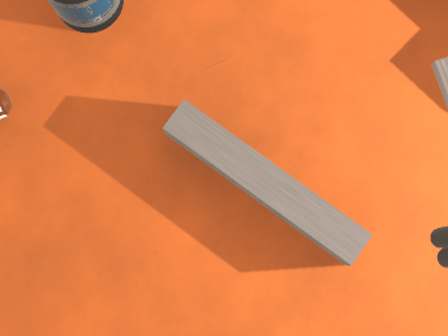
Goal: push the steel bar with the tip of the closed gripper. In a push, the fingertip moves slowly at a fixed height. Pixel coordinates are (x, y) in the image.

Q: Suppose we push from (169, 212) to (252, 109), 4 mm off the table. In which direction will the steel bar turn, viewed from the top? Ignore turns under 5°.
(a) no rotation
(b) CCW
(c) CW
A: c

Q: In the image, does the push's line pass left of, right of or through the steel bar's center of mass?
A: Left of it

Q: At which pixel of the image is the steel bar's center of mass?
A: (265, 182)
